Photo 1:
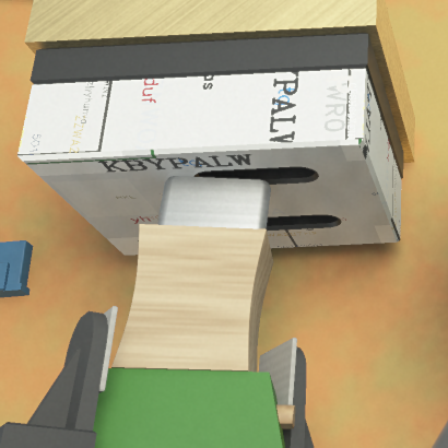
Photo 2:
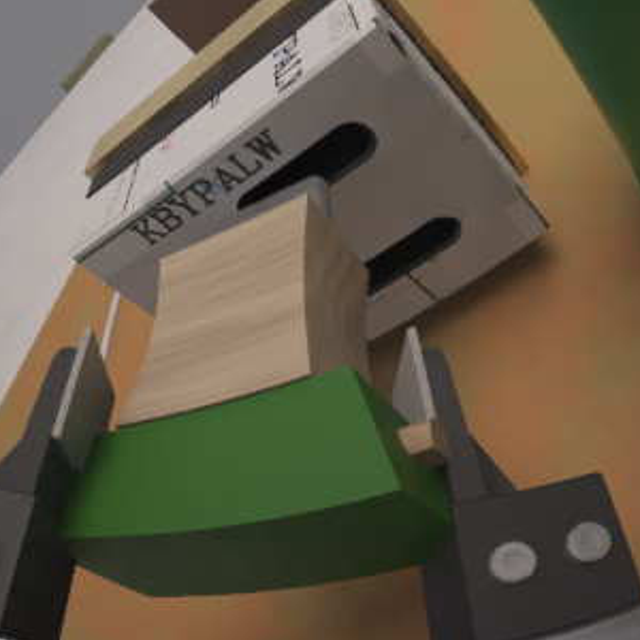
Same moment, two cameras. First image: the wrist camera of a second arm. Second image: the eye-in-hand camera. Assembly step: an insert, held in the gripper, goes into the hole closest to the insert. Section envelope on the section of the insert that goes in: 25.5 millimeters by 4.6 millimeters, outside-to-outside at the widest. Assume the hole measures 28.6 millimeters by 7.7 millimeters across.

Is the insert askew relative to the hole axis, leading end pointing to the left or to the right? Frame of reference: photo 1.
right

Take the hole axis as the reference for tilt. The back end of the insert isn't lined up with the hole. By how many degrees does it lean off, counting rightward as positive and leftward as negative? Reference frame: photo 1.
-2.4°

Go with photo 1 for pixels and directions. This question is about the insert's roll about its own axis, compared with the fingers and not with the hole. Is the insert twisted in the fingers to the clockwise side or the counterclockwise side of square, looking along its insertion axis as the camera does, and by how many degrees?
the counterclockwise side, 31.8 degrees

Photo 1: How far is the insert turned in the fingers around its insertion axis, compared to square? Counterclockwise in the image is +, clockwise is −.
31.8°

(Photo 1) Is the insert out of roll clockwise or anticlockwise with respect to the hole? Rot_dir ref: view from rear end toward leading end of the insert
clockwise

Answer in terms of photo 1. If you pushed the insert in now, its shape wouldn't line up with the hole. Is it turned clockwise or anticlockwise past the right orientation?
It's turned clockwise past it.

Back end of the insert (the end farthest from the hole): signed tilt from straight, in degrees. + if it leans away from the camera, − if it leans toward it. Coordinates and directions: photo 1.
-2.1°

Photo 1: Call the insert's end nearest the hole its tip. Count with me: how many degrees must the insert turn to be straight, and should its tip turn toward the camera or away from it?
2.1 degrees, toward the camera.

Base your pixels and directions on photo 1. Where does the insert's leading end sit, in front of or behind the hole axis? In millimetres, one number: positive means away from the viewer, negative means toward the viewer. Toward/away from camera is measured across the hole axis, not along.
+3

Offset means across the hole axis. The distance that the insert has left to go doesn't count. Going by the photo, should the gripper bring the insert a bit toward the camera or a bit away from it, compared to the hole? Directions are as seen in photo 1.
A bit toward the camera, 3 mm.
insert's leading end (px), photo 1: (218, 182)
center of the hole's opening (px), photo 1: (256, 177)
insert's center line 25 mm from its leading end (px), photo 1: (204, 277)
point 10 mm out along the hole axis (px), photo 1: (253, 214)
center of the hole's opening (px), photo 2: (305, 177)
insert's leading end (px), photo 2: (268, 207)
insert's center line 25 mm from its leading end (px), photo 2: (261, 305)
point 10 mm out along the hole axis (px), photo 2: (309, 212)
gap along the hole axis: 1 mm
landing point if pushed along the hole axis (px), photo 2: (268, 205)
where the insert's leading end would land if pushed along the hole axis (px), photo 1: (219, 179)

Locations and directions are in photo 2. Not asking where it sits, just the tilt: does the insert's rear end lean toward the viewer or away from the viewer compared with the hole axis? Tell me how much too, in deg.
toward, 1.2 degrees

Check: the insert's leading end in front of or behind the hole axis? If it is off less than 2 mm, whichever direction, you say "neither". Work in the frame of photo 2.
behind

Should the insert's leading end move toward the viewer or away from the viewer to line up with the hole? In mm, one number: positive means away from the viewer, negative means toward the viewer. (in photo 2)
-6
